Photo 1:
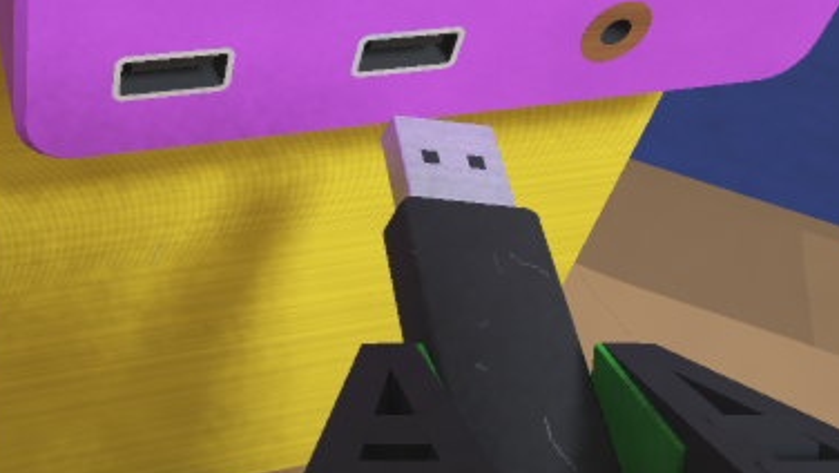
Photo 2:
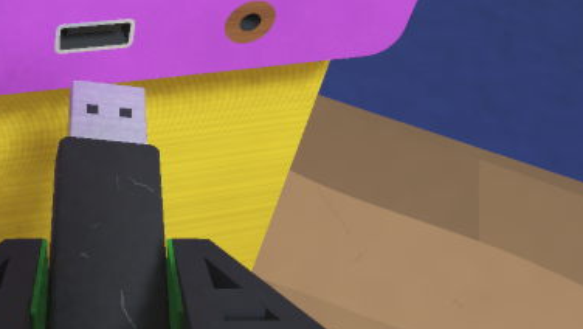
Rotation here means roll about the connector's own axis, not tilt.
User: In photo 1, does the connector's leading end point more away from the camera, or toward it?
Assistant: away

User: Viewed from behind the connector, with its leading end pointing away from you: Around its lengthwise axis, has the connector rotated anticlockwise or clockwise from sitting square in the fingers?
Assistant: clockwise
